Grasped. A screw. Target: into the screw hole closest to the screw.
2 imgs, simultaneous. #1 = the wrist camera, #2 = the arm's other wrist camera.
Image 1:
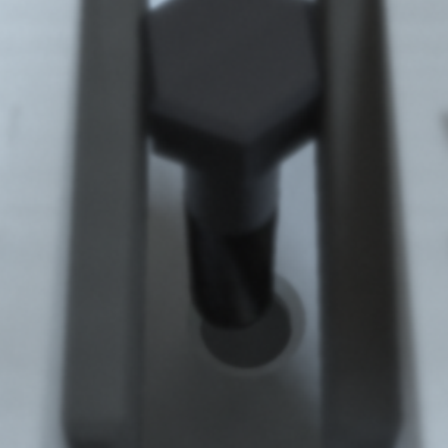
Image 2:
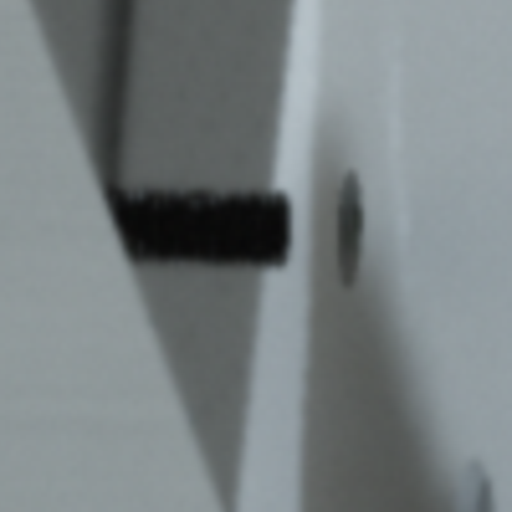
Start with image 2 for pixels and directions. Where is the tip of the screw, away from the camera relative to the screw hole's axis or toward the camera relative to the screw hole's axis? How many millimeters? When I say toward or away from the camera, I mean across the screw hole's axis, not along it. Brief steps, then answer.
Image 2: tip at (285, 230), screw hole at (349, 228)
Image 1: tip at (231, 292), screw hole at (246, 319)
Let g be the gap along the axis, d the offset away from image 2's camera, and s the offset downward in image 2
s ≈ 0.2 mm
In image 2 it looks 3.1 mm out along the axis: 0.98 g + 0.21 d = 3.1
In image 1 it looks -0.7 mm across the axis (right is positive): -0.91 d - 0.41 s = -0.7
Solving: g = 3.0 mm, d = 0.7 mm
Final answer: Away, 0.7 mm
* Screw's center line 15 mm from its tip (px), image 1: (231, 143)
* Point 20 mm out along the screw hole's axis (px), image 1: (256, 122)
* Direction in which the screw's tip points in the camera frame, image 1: [0.00, 0.46, 0.89]
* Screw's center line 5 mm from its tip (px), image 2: (181, 227)
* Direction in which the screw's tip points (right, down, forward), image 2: [0.99, 0.04, 0.15]
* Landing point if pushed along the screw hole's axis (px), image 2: (346, 232)
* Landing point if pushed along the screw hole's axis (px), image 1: (230, 316)
